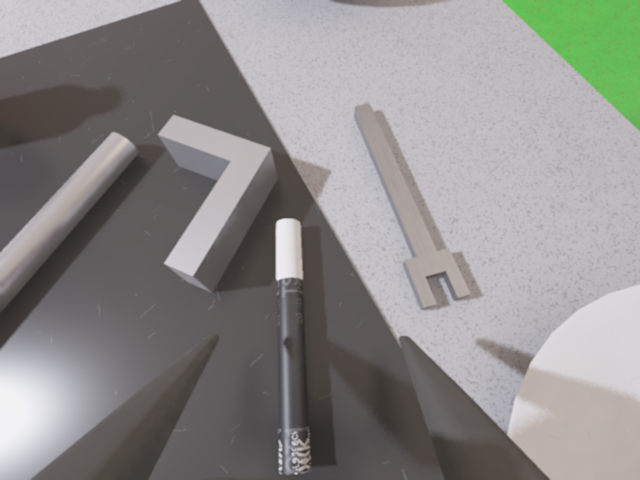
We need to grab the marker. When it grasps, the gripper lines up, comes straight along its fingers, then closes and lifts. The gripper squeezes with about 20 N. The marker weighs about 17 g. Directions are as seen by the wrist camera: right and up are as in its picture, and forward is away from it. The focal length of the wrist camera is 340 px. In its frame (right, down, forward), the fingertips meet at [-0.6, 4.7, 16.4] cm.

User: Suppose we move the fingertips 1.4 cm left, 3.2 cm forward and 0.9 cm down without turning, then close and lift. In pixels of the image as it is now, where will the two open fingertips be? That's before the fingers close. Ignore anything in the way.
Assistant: [210, 336] and [360, 337]

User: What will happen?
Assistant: It's held firmly, and lifts cleanly.
